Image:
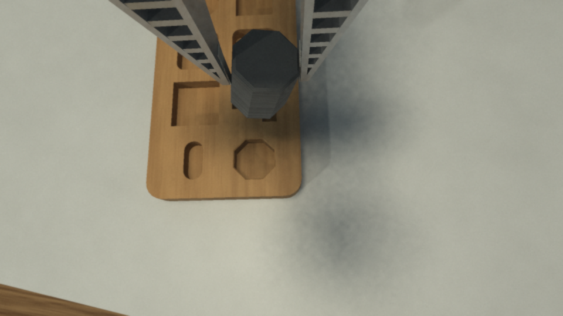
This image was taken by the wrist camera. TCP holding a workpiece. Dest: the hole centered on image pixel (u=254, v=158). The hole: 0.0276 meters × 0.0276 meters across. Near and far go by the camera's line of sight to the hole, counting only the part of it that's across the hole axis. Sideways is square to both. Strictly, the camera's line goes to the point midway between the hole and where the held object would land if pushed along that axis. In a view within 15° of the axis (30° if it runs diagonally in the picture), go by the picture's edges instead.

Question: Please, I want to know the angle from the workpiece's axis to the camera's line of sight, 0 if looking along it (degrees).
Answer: 23
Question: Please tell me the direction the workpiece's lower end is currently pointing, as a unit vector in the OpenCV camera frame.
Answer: [-0.17, 0.19, 0.97]
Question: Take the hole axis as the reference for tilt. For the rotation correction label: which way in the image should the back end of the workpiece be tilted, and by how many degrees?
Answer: Left, 10°
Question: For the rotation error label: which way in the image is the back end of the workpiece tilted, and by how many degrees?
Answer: Right, 10°
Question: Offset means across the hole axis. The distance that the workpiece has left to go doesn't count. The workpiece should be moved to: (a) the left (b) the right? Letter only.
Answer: a
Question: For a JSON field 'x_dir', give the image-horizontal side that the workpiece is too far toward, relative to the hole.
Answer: right
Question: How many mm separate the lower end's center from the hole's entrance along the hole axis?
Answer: Unclear from this far: roughly 46 to 69 mm. A closer look would settle it.
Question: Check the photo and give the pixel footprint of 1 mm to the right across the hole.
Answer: 1.5
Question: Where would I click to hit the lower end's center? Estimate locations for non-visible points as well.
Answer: (258, 93)
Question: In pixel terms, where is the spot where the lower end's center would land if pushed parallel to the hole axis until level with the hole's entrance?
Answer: (268, 132)
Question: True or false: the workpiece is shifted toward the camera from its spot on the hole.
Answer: False
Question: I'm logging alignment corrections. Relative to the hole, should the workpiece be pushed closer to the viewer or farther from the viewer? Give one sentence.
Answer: It should be pushed closer to the viewer.
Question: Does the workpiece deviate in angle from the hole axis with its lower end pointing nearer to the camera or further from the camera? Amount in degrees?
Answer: 6 degrees further
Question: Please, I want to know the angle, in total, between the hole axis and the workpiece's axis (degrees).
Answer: 12
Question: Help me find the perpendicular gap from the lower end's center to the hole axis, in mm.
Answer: 21
